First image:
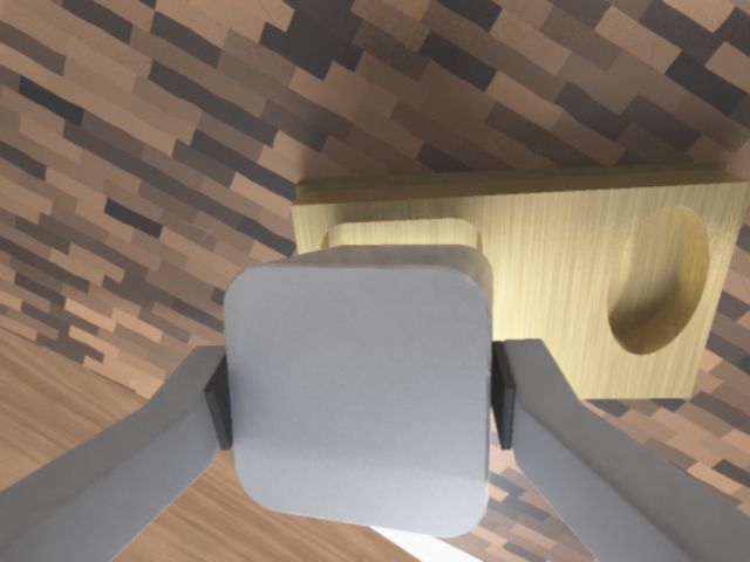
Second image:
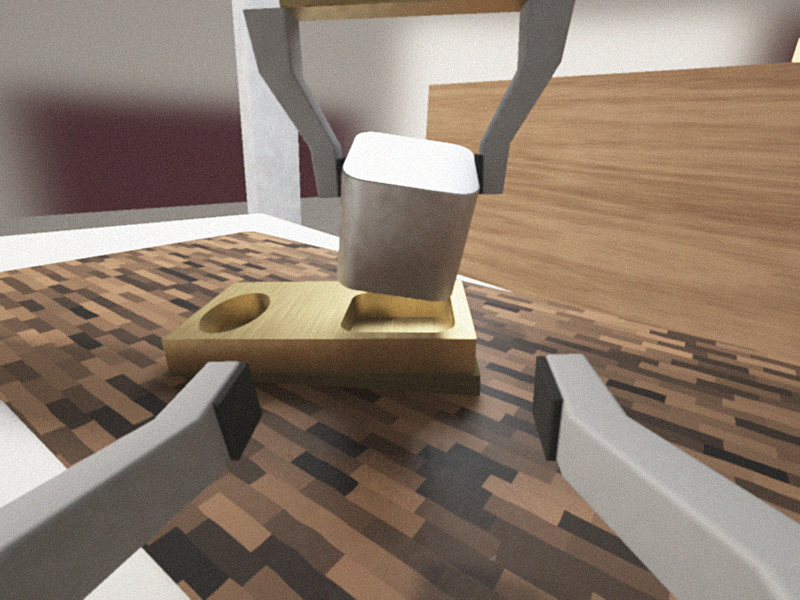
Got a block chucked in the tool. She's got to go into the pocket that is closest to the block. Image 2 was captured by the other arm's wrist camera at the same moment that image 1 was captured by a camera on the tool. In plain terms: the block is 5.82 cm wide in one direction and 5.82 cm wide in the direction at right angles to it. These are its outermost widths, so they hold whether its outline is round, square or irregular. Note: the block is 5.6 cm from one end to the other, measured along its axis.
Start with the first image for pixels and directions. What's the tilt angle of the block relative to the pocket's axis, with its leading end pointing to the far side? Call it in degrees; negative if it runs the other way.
17
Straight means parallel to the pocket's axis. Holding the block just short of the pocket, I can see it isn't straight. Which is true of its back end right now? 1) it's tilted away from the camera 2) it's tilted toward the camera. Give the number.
2
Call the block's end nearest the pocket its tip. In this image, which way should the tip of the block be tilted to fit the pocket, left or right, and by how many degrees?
Left, 11 degrees
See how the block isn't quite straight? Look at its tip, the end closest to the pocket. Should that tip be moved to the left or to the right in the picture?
Left
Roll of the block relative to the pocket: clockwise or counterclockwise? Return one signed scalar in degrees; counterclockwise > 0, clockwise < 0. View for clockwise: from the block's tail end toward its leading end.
0
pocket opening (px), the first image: (402, 294)
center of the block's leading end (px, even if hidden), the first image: (401, 332)
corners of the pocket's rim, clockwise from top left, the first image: (316, 224), (483, 216), (479, 356), (335, 359)
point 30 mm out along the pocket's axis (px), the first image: (400, 338)
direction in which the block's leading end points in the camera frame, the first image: [0.26, -0.15, 0.95]
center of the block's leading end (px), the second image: (397, 263)
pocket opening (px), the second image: (399, 309)
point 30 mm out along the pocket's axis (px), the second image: (398, 256)
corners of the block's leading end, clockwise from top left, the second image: (352, 229), (449, 243), (452, 304), (334, 287)
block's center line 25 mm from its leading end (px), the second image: (404, 221)
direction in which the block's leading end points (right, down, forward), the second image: [-0.13, 0.77, 0.62]
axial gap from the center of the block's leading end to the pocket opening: 26.5 mm
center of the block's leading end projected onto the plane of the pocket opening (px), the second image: (399, 309)
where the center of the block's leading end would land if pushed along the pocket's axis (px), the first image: (403, 294)
